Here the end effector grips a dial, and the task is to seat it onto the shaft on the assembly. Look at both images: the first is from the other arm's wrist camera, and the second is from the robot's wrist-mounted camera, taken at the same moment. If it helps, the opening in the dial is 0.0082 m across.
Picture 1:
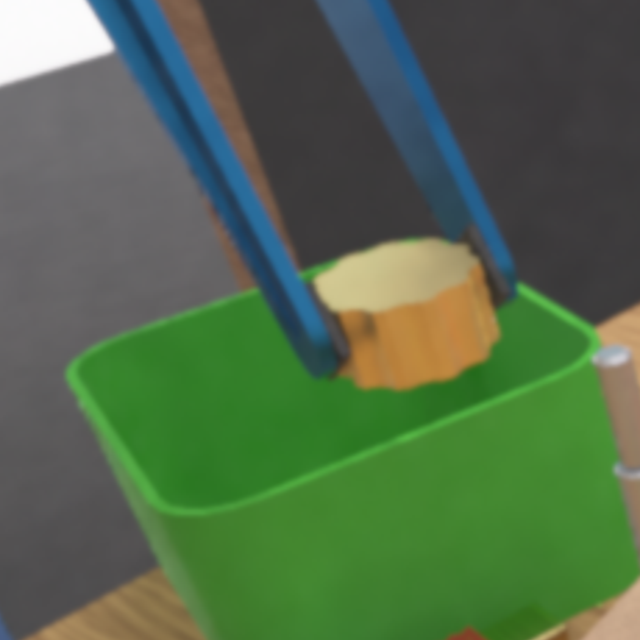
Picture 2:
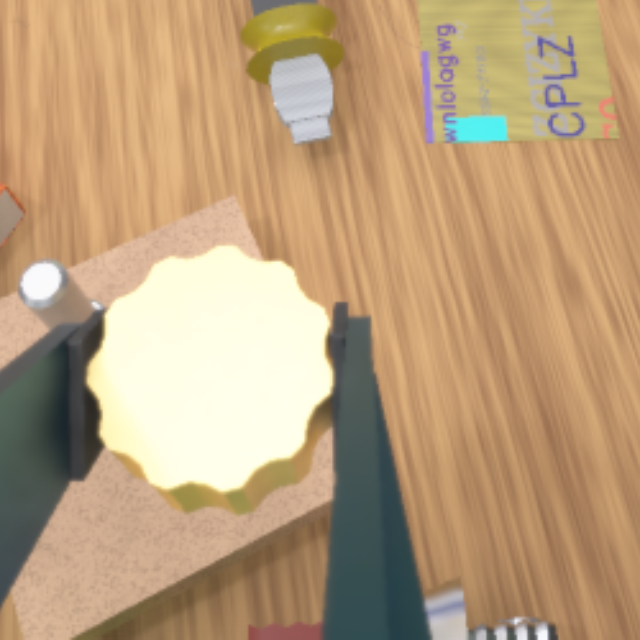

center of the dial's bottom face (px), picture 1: (418, 349)
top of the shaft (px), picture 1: (611, 351)
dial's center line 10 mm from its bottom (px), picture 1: (404, 303)
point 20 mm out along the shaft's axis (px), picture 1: (587, 258)
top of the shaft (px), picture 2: (41, 281)
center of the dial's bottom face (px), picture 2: (226, 396)
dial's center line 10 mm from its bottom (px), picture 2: (217, 375)
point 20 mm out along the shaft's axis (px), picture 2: (2, 235)
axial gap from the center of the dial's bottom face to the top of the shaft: 7.4 mm
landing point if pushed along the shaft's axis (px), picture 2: (232, 407)
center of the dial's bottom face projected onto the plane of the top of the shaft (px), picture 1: (430, 382)
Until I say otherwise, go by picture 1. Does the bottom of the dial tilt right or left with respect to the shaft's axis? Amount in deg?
2° left
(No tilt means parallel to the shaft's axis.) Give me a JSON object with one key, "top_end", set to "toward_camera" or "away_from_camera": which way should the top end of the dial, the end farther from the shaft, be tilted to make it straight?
{"top_end": "away_from_camera"}
